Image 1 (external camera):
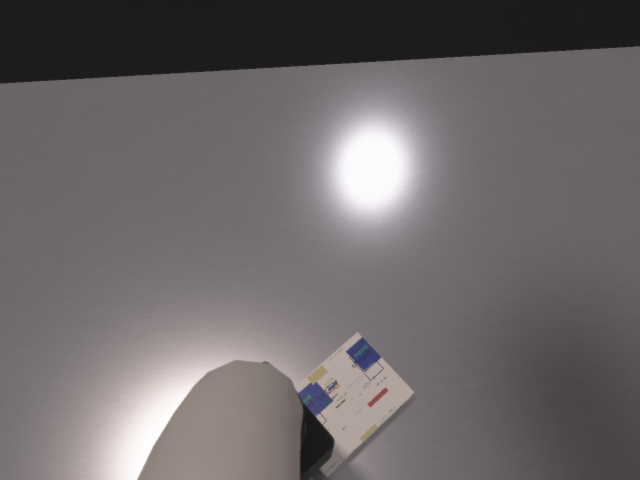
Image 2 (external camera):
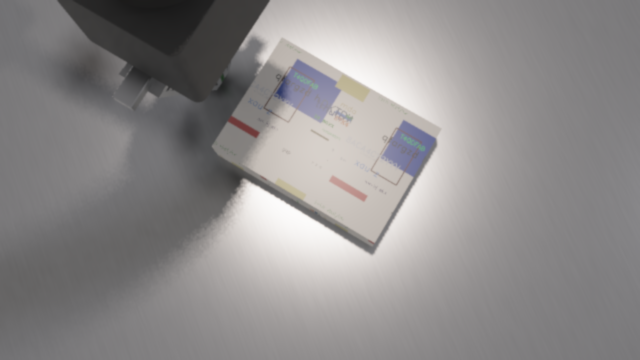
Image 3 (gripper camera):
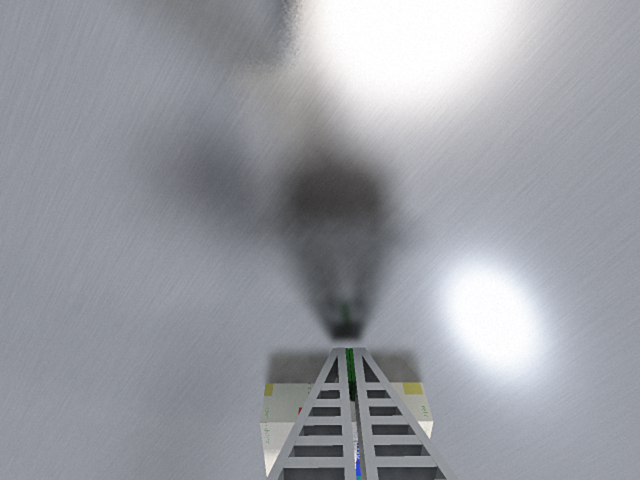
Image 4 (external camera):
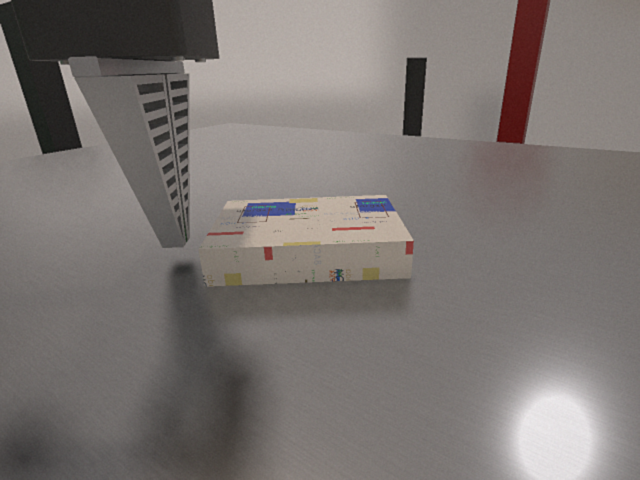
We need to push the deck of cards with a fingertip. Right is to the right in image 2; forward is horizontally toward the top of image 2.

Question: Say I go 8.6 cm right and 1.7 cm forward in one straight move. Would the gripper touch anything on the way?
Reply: Yes
